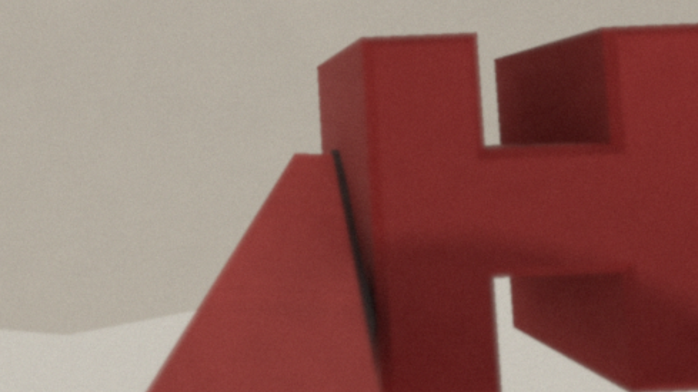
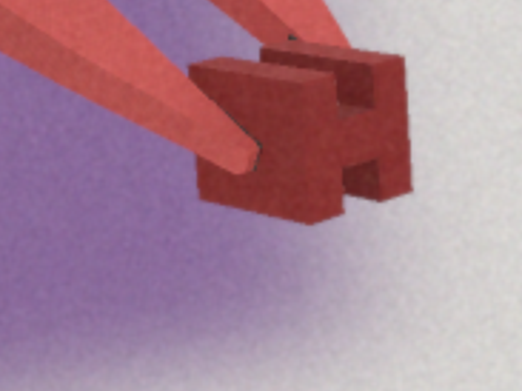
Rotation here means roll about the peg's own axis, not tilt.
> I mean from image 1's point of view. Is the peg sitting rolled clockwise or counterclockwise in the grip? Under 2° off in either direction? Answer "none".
counterclockwise

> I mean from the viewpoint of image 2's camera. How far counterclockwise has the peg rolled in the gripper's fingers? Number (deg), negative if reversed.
-4.4

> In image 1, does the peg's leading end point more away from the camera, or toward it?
away

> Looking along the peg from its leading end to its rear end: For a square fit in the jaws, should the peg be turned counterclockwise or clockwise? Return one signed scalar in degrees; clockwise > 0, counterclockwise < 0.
-4.4
